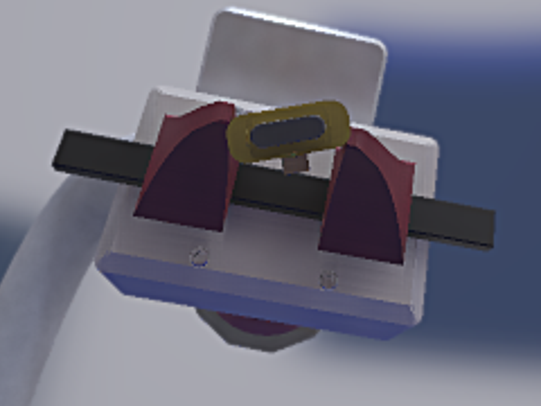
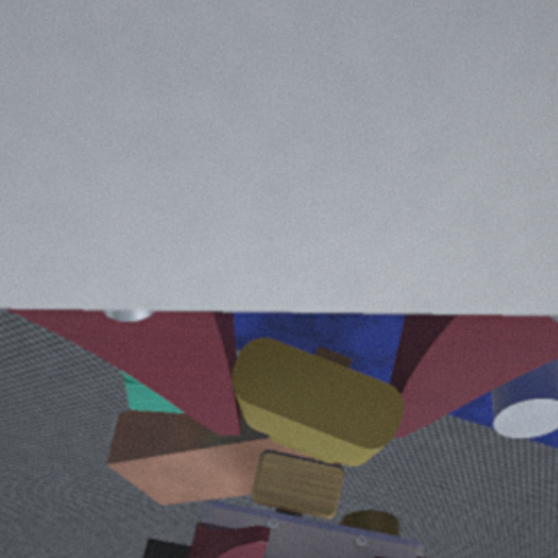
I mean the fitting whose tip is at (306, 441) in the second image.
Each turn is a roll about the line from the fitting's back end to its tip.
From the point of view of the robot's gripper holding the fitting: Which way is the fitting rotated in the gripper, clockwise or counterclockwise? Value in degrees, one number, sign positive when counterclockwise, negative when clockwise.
-21
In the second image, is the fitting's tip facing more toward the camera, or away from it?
Away
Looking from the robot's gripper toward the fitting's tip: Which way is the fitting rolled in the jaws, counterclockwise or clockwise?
Clockwise
